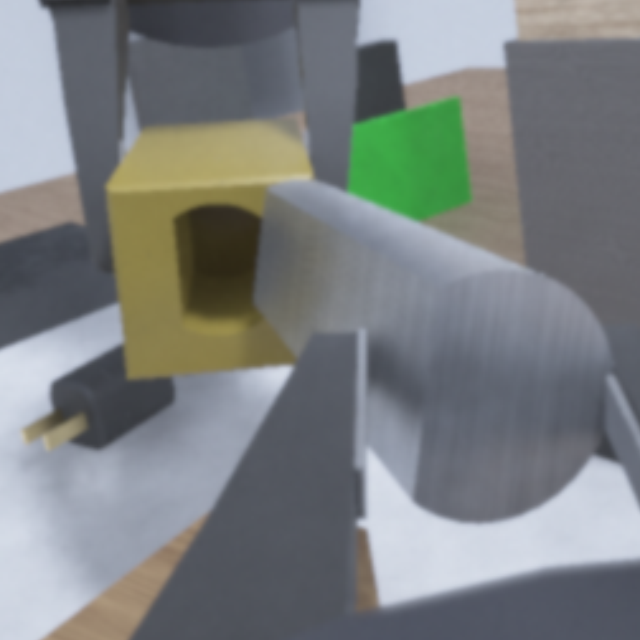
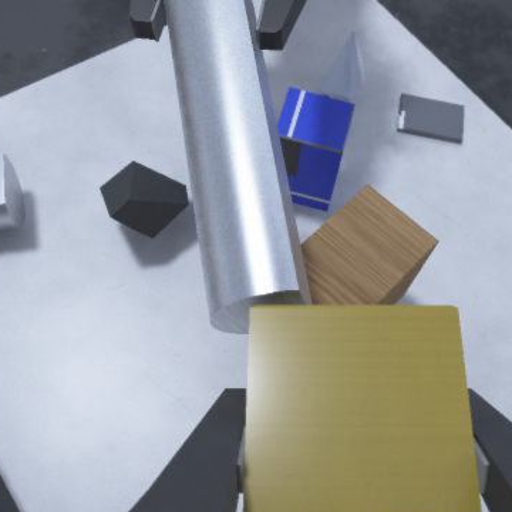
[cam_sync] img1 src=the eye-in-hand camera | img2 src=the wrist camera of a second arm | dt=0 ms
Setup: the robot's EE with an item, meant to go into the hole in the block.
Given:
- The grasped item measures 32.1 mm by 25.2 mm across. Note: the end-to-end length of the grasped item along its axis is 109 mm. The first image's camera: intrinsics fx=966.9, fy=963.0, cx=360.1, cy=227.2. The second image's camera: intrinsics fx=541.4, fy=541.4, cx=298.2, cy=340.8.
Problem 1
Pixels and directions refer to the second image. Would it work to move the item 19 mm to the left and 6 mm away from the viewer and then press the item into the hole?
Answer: Not yet. That move goes the wrong way. Swing the item's rear end 10.0° to the right and 6.1° away from the viewer, pivoting on its tip. Twist it 10.6° anticlockwise, as seen from its rear end. Move the item 19 mm to the right and 6 mm away from the viewer. Then push it straight in.
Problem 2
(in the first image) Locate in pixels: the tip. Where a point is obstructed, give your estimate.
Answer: [299, 249]
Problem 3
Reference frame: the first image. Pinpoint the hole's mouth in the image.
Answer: [218, 270]
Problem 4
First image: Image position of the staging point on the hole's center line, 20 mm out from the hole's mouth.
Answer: [215, 299]
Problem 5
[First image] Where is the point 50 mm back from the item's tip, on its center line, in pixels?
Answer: [360, 295]
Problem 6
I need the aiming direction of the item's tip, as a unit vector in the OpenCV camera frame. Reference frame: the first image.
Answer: [-0.28, -0.15, 0.95]
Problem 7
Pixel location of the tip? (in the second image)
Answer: [273, 314]
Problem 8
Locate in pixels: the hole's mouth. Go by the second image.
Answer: [345, 337]
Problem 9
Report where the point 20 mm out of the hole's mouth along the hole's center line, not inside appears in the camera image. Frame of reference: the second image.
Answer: [343, 269]
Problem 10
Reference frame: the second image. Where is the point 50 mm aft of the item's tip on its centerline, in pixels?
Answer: [243, 145]
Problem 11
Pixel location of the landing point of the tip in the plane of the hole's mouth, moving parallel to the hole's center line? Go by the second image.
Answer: [272, 329]
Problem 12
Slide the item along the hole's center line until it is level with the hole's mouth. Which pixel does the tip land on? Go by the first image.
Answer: [298, 243]
